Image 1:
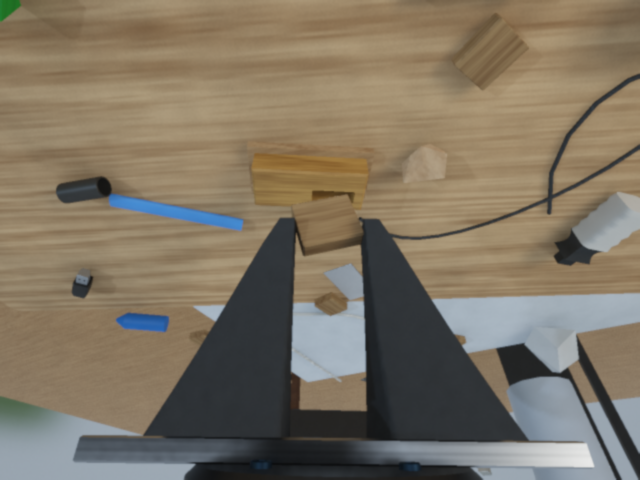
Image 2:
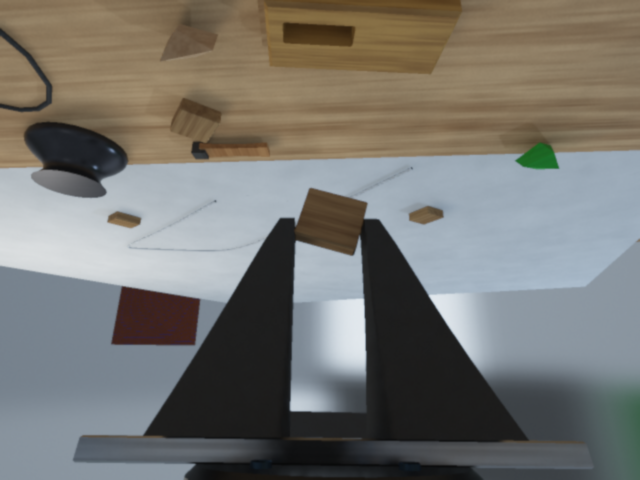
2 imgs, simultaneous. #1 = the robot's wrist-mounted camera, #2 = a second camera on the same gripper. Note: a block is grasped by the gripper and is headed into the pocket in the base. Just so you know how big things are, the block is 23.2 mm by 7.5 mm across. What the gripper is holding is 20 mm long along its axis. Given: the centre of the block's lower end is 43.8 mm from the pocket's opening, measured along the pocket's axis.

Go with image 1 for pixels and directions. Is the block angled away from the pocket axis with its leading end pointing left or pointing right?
Left
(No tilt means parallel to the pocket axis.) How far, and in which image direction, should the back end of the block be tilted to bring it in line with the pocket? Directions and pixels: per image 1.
15° to the left
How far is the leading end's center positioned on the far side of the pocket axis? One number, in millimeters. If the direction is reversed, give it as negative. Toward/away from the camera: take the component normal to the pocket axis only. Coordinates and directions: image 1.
-35.5
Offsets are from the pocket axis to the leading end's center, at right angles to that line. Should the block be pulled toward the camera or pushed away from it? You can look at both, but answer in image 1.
pushed
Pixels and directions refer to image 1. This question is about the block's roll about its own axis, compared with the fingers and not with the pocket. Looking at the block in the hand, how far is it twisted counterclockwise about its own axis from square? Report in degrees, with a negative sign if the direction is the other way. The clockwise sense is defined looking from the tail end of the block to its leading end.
-1
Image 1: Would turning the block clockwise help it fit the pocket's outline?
Yes.
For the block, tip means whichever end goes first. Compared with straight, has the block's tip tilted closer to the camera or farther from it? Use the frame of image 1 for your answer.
Closer to the camera.
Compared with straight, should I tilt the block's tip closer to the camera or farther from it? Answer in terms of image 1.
Farther from the camera.
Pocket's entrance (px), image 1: x=332, y=196
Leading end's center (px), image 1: x=319, y=204
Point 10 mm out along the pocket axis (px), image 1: x=333, y=209
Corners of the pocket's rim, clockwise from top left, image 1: x=312, y=190, x=355, y=192, x=353, y=203, x=311, y=201
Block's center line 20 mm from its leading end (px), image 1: x=333, y=244
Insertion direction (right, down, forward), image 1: [0.01, -0.74, 0.67]
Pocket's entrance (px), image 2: x=318, y=35
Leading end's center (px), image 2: x=338, y=198
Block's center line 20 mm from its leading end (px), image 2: x=324, y=244
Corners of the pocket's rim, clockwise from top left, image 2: x=282, y=22, x=356, y=26, x=352, y=46, x=283, y=43
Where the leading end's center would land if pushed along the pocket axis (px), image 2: x=337, y=104
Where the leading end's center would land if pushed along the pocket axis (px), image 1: x=319, y=142
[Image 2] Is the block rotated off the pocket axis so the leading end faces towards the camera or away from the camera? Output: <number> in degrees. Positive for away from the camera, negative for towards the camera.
+7
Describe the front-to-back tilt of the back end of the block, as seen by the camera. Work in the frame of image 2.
Leaning toward the camera
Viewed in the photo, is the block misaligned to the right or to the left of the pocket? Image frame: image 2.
Right
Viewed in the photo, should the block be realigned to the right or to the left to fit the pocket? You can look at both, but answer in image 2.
Left
